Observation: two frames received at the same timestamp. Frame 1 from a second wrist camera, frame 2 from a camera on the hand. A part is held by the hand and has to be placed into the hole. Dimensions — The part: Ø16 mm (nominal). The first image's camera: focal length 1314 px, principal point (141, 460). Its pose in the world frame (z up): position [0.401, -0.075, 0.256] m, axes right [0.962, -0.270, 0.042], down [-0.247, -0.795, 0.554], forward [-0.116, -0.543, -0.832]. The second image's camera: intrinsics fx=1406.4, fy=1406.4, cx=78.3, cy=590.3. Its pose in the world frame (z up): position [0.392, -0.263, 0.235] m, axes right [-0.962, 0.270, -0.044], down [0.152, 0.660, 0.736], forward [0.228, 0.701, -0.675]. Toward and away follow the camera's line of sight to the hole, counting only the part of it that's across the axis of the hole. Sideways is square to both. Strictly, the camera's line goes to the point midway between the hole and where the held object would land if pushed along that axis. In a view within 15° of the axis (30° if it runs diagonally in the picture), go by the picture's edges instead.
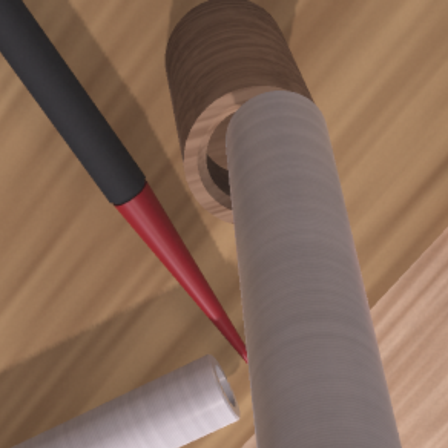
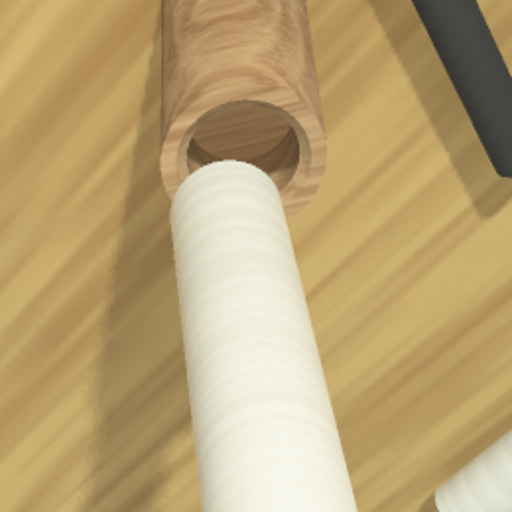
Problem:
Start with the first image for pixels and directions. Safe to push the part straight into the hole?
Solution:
No. Swing the part's back end 5° right and 6° towards the camera, pivoting on its tip. Move the part 4 mm left and 4 mm away from the camera. Then slide it straight in.
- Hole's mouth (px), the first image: (256, 158)
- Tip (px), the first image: (276, 138)
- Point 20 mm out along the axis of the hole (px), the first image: (272, 207)
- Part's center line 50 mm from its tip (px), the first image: (306, 321)
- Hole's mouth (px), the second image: (243, 162)
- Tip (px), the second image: (225, 213)
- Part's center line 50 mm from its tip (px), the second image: (259, 405)
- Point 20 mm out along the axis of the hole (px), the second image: (248, 242)
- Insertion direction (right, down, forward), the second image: [0.04, -0.74, 0.68]
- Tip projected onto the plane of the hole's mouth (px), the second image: (224, 193)
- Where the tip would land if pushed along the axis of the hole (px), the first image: (272, 127)
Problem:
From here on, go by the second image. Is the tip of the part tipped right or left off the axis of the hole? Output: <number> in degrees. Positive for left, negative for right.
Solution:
+3
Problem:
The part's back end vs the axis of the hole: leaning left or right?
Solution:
Right
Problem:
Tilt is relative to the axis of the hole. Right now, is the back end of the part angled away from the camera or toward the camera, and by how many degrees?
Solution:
Toward the camera, 7 degrees
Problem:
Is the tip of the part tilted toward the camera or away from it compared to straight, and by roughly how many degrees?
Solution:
Away from the camera, 7°
